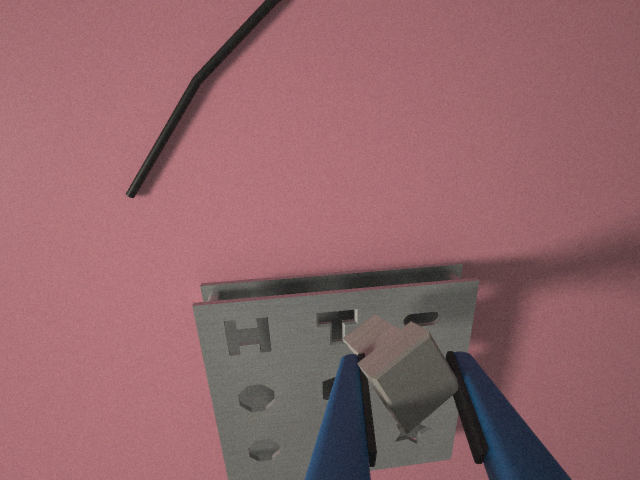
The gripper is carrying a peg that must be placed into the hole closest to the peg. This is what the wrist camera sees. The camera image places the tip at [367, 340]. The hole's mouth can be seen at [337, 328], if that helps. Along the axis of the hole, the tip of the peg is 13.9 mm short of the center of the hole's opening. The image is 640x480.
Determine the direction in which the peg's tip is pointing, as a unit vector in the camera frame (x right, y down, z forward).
[-0.28, -0.04, 0.96]

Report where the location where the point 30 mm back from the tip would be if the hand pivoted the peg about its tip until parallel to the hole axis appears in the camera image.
[389, 404]

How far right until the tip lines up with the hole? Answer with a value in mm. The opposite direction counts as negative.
-10.3

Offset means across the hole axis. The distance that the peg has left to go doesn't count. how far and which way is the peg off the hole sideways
10.3 mm right

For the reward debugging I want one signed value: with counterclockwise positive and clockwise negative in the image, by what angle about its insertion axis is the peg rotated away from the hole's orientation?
27°

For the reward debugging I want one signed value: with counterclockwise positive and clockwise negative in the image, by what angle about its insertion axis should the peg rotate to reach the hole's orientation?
-27°

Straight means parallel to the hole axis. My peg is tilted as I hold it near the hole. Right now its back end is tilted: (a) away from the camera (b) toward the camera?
b

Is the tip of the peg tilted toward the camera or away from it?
away

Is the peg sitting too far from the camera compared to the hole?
No

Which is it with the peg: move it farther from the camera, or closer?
Move it farther from the camera, 1.1 mm.

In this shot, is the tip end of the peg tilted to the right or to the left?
It's tilted to the left.

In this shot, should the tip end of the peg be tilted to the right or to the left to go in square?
It should be tilted to the right.
